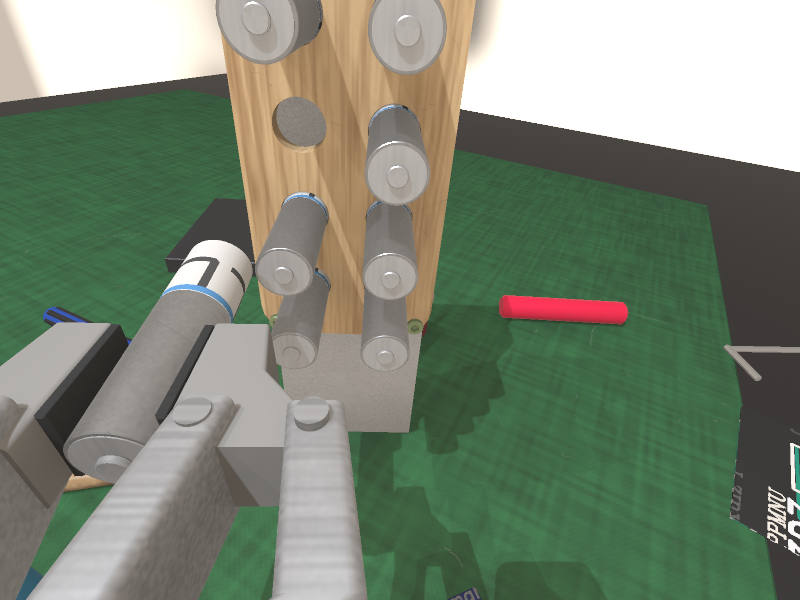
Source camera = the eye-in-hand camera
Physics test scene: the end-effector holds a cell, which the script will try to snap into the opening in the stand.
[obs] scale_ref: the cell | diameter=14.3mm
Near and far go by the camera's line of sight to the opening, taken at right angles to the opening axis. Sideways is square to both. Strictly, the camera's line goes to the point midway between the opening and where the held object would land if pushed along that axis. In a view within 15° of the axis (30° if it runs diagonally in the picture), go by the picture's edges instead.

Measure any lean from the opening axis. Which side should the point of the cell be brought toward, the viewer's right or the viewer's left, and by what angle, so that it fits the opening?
The viewer's right, 1.7°
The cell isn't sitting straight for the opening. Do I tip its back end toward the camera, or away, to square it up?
Toward
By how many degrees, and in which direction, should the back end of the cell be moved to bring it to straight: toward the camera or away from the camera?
2.7°, toward the camera
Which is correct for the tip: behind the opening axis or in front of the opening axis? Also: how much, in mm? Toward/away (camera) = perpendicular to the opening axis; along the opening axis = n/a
behind, 26.3 mm
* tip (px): (221, 265)
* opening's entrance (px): (299, 125)
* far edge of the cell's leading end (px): (209, 284)
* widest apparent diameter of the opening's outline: 59 px
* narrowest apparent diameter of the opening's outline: 51 px
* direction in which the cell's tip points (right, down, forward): [-0.03, -0.63, 0.77]
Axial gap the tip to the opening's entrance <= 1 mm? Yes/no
no
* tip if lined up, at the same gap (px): (269, 174)
